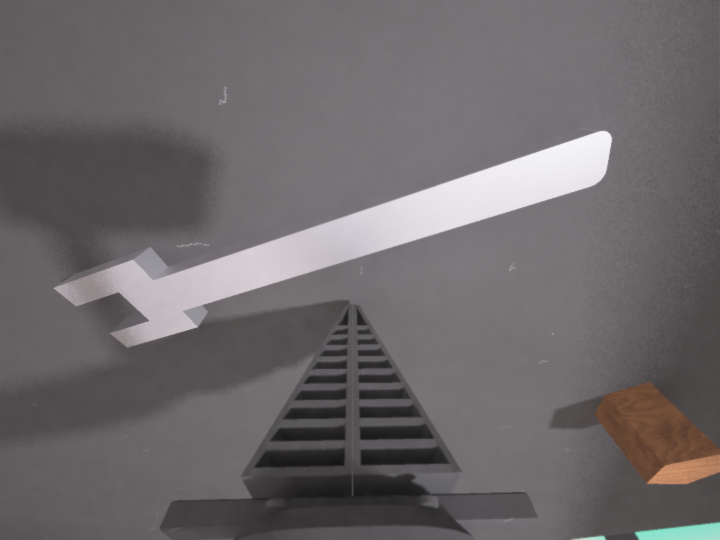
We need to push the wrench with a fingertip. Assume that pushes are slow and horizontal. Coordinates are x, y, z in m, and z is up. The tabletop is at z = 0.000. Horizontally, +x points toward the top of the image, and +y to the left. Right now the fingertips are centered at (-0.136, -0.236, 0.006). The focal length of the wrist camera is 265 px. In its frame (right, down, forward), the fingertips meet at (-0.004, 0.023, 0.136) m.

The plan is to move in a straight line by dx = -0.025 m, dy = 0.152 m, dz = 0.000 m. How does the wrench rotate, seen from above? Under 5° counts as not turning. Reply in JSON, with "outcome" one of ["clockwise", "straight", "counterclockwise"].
{"outcome": "straight"}
